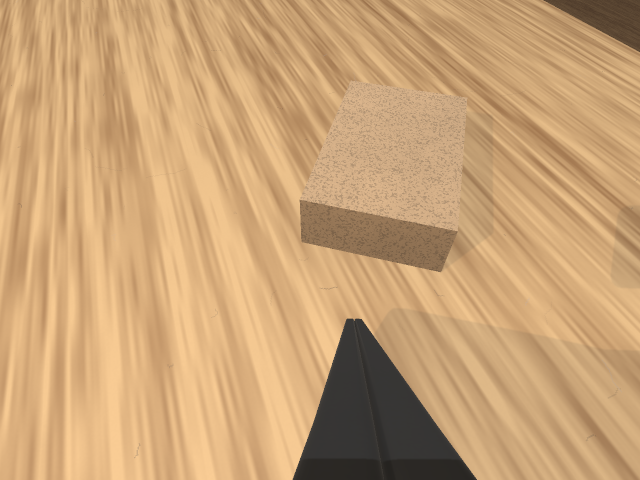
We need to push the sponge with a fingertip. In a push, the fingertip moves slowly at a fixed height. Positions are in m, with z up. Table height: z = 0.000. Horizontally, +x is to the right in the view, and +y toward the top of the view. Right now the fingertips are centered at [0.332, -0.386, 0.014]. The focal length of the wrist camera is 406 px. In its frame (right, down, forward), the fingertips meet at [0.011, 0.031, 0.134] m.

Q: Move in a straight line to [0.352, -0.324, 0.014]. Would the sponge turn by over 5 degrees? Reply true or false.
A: false

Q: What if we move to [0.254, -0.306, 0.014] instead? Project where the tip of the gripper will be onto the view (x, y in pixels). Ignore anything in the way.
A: [171, 171]

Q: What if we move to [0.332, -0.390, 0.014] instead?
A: [353, 344]
